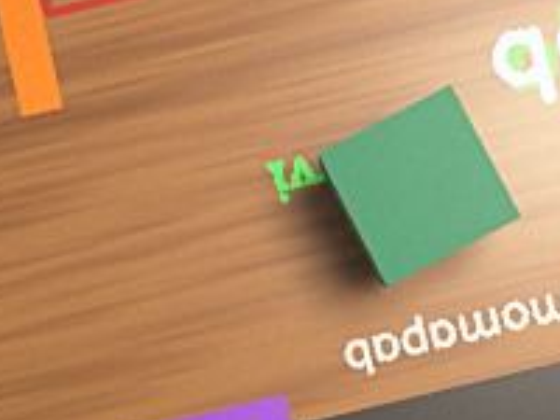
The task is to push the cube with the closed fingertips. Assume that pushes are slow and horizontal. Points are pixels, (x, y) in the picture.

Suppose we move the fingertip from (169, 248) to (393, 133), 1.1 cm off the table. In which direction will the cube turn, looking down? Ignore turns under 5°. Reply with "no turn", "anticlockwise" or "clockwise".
clockwise

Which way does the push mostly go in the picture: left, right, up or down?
right
